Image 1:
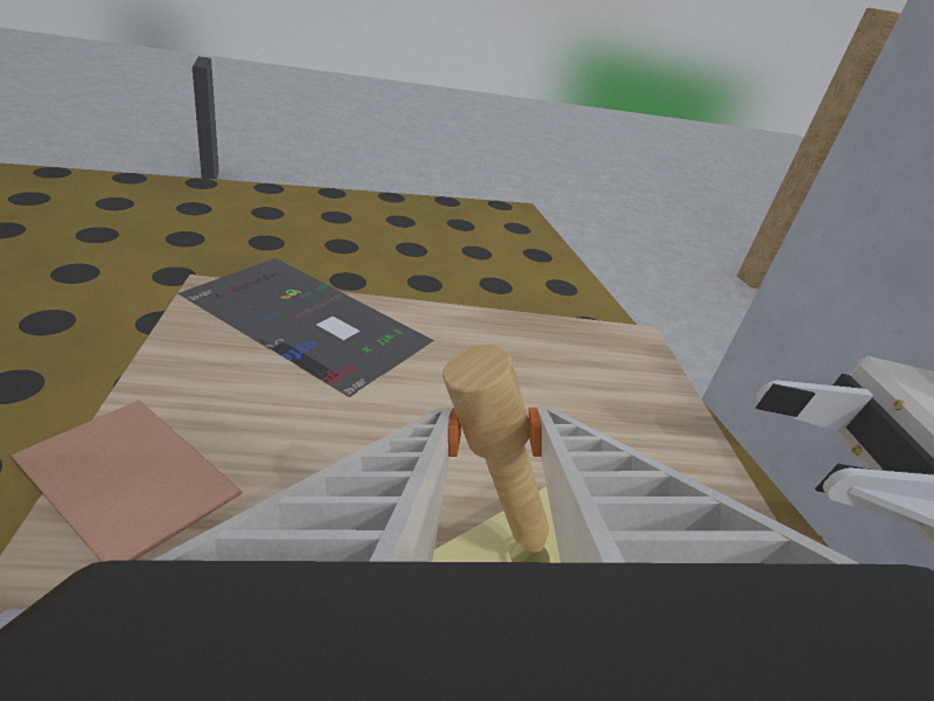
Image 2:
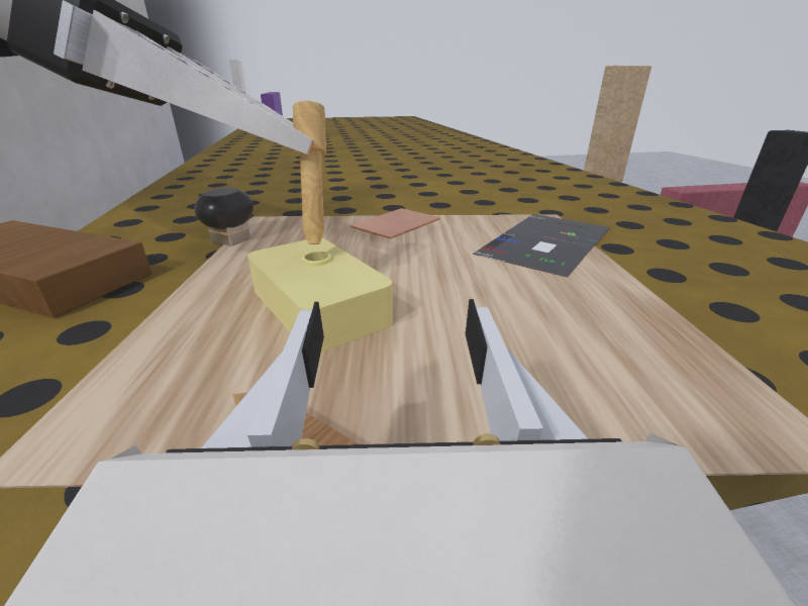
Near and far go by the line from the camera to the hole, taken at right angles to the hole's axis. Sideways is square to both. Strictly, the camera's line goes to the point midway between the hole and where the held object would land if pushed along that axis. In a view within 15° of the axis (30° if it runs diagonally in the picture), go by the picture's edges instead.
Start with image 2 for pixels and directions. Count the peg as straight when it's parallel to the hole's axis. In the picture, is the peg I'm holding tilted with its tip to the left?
Yes

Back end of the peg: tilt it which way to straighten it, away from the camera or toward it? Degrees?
Toward the camera, 24.7°
